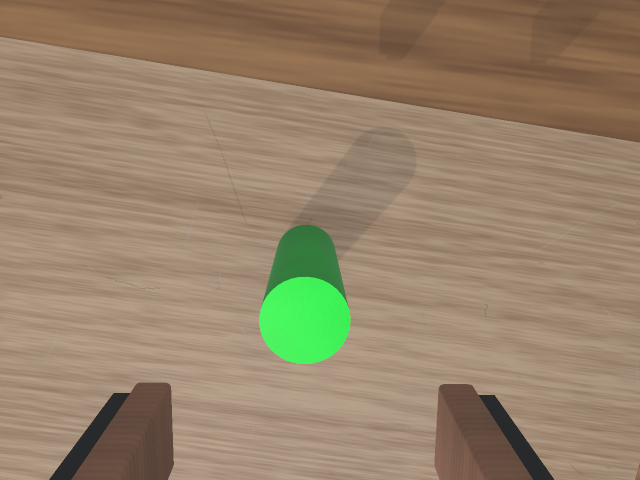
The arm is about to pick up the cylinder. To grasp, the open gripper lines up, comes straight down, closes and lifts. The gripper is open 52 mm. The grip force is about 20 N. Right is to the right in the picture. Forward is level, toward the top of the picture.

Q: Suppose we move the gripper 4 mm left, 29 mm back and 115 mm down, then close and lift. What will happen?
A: A finger catches its edge, and pushes it aside.

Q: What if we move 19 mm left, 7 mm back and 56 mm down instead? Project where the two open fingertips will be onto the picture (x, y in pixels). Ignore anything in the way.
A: (152, 350) and (328, 352)

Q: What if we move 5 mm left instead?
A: (149, 425) and (412, 426)

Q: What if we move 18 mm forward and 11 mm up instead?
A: (153, 360) and (453, 362)

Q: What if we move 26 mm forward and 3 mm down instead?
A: (170, 296) and (437, 298)
